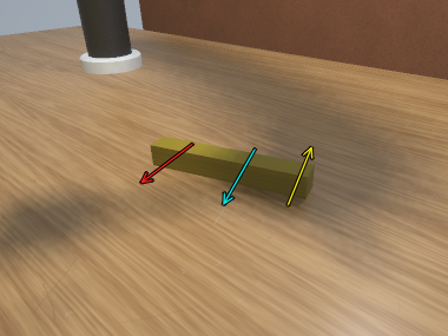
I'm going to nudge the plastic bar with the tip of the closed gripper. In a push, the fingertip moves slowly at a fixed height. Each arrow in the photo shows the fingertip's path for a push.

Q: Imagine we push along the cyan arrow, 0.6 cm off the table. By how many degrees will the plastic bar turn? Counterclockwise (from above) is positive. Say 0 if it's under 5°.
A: -46
